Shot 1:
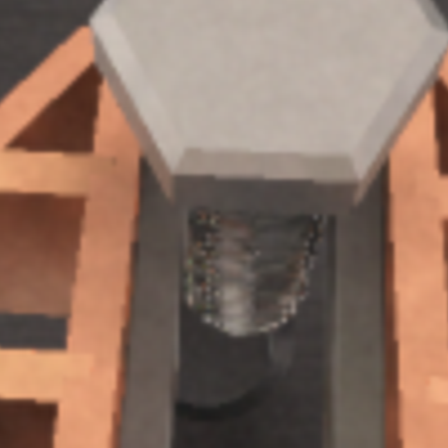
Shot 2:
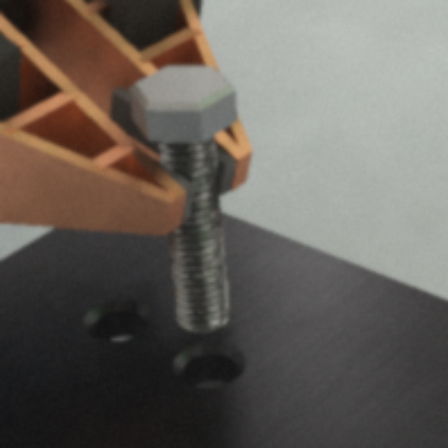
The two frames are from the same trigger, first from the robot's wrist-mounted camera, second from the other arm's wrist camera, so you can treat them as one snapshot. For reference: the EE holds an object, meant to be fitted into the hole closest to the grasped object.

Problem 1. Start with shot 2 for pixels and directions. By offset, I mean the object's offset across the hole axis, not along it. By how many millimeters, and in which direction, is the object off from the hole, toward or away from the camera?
2 mm toward the camera
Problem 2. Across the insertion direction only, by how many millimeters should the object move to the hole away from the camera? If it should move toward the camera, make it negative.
+2 mm
